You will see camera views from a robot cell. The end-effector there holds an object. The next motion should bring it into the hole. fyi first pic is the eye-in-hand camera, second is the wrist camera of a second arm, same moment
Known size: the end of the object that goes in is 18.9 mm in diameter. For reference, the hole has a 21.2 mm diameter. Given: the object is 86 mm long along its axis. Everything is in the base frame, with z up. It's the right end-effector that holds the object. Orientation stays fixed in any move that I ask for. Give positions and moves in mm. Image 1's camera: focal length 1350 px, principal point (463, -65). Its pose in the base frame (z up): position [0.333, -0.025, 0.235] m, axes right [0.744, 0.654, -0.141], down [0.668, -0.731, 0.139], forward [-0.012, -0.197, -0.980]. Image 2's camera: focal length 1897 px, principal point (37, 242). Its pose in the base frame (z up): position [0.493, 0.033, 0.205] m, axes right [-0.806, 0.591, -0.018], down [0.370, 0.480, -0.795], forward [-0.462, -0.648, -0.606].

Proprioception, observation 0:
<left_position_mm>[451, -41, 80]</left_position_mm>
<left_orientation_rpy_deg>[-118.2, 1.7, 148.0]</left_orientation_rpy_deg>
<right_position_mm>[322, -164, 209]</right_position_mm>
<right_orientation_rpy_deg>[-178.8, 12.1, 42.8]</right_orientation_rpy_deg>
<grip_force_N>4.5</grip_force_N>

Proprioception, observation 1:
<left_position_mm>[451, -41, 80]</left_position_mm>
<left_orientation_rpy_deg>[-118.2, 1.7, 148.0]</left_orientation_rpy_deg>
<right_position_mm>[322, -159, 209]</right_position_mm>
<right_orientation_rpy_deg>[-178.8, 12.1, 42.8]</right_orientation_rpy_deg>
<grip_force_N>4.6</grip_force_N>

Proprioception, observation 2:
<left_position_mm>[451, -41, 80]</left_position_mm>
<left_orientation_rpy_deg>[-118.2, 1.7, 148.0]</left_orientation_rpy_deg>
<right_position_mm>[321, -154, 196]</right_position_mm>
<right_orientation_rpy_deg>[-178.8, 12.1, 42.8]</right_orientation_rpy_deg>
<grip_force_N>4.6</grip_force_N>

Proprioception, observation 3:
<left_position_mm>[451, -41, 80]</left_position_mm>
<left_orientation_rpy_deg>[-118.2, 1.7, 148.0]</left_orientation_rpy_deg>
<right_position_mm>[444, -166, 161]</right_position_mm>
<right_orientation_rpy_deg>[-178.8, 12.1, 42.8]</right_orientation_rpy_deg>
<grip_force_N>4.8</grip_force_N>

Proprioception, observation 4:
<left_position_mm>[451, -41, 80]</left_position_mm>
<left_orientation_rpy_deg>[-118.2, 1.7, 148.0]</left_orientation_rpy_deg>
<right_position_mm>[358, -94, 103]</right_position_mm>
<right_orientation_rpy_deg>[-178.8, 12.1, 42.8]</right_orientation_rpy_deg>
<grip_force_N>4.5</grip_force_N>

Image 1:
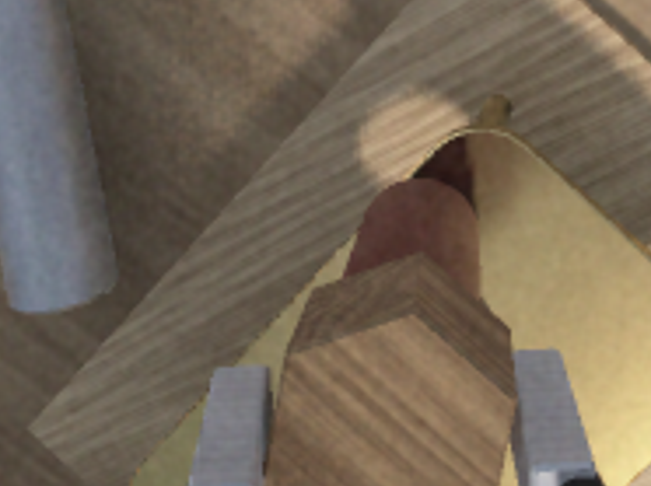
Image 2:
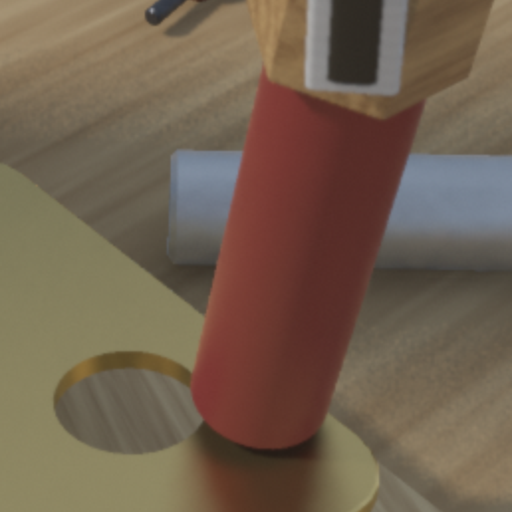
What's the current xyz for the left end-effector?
[451, -41, 80]
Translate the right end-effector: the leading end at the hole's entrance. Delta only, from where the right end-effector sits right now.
[13, -12, -3]
